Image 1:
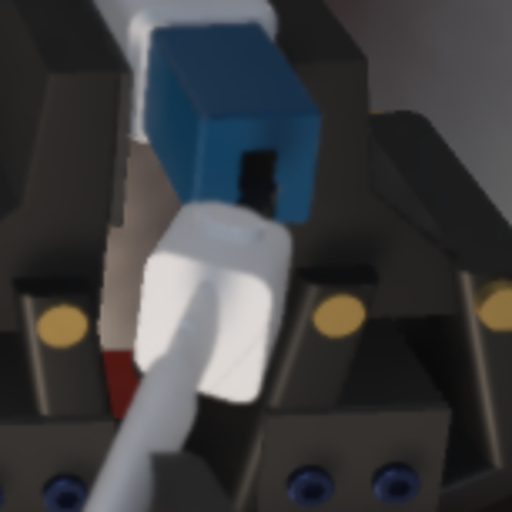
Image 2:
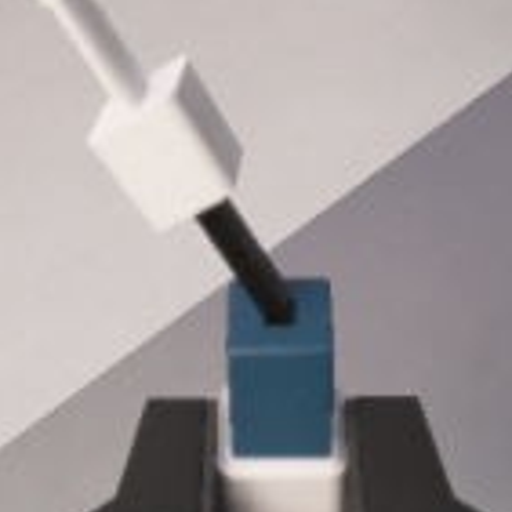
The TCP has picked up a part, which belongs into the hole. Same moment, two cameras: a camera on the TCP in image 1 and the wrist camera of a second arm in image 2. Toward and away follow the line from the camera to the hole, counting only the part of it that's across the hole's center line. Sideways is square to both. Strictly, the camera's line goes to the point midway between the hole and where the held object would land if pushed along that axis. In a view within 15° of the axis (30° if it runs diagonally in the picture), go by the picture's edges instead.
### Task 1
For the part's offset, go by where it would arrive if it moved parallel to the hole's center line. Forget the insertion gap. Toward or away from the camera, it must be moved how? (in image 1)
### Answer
Toward the camera
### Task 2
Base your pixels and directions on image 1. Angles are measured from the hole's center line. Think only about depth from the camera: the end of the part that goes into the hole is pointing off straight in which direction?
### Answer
Away from the camera
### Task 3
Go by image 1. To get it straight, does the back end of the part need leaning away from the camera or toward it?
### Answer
Away from the camera
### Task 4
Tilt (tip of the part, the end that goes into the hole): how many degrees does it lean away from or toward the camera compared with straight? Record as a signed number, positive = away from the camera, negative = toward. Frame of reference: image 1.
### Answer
23°
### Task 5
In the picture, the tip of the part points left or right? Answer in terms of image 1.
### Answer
right
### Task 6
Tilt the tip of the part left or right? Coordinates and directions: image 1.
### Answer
Left
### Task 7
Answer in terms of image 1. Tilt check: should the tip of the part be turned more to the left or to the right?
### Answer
left
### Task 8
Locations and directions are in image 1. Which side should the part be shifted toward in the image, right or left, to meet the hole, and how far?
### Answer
Right, 0.9 mm
